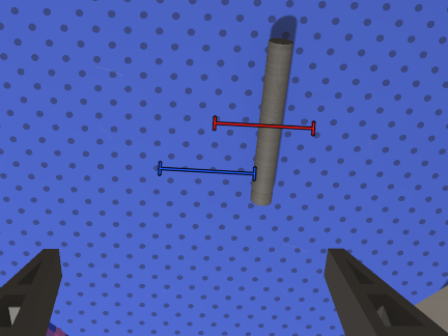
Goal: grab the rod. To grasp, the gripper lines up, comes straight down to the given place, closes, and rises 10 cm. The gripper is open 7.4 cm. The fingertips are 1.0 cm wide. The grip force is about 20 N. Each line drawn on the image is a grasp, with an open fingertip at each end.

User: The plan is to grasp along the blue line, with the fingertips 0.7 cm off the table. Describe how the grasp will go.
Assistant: A finger hits the rod on the way in.
